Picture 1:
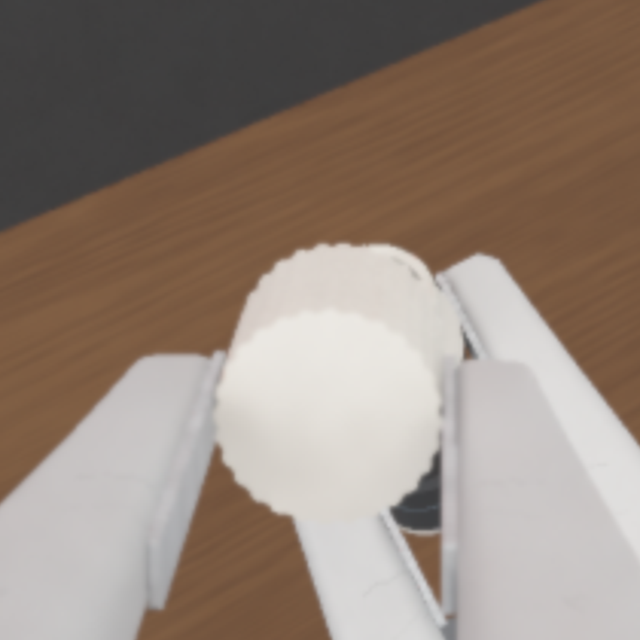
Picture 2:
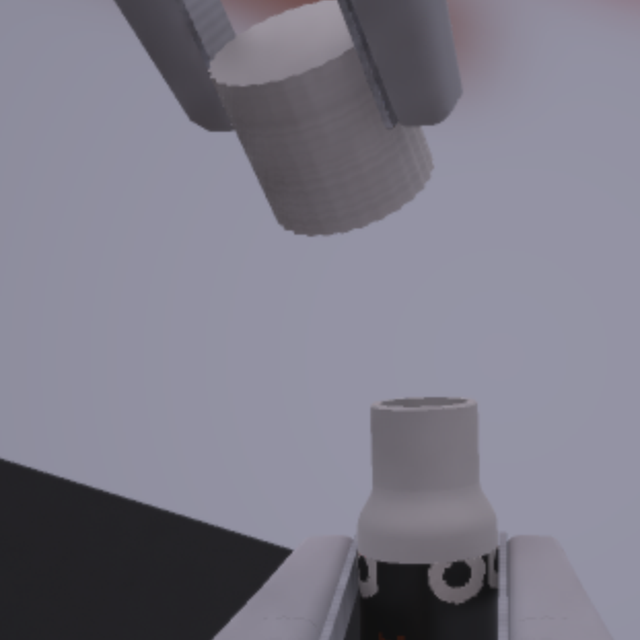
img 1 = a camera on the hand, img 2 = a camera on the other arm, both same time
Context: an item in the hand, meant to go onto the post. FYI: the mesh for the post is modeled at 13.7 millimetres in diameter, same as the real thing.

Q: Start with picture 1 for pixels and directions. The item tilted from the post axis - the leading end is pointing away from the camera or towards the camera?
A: away

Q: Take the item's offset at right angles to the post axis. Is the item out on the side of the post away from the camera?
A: No

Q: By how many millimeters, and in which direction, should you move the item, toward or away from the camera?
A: 11.6 mm away from the camera
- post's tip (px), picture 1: (376, 301)
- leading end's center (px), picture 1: (341, 341)
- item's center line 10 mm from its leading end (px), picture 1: (334, 380)
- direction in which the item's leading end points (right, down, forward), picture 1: [0.00, -0.22, 0.97]
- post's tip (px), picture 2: (423, 402)
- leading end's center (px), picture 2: (354, 187)
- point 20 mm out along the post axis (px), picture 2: (419, 244)
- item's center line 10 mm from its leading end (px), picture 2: (323, 112)
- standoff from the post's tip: 26.5 mm
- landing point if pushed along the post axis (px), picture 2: (361, 412)
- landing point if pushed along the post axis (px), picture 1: (366, 411)

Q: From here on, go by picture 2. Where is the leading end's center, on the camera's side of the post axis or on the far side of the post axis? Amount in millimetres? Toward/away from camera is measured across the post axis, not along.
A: 9.9 mm to the camera's side

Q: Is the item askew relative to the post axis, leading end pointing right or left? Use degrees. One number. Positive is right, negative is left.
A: 17

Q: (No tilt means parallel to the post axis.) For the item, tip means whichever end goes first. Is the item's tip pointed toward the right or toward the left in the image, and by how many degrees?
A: Toward the right, 17°

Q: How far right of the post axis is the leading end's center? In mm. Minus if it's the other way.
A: -7.7

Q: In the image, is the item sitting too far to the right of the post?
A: No
